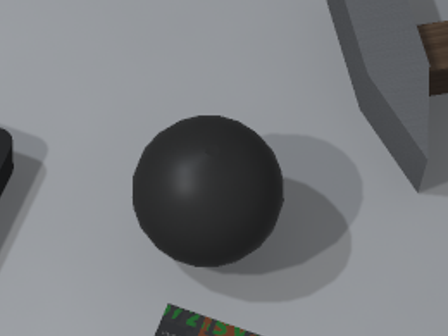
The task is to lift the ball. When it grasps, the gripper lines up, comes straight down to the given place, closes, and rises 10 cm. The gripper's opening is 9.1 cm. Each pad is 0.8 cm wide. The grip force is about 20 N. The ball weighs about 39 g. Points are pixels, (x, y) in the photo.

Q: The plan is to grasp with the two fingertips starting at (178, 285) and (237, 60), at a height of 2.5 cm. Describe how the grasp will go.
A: It's held firmly, and lifts cleanly.
